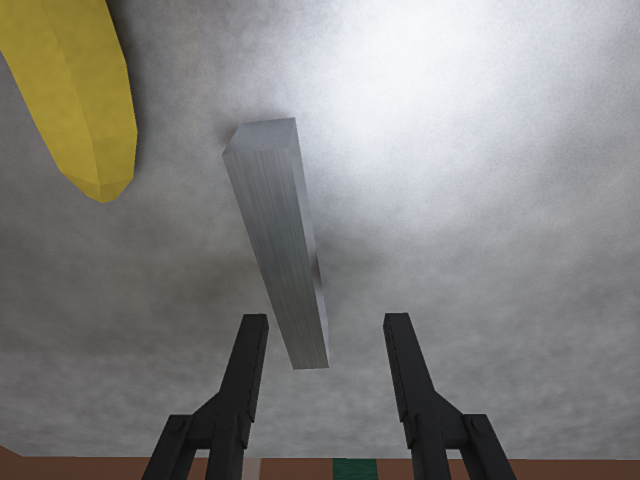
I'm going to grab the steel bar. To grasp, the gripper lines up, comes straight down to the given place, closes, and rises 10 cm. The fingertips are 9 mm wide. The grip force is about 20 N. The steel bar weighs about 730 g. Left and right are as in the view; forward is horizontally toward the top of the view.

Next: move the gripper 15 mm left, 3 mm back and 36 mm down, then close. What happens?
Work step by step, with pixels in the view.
Open fingertips: (249, 266) and (343, 265)
Their height above the table: 10 mm
Way in: clear.
The fingers overlap it by 20 mm from their tips.
Width at the pads: 22 mm
Once gripped, the pads press on it about 5° from head-on.
Weight: about 730 g
Center of mass: (294, 270), 1 mm horizontally from the middle of where it's gripped
The pads can hold that.
Answer: It's held firmly, and lifts cleanly.
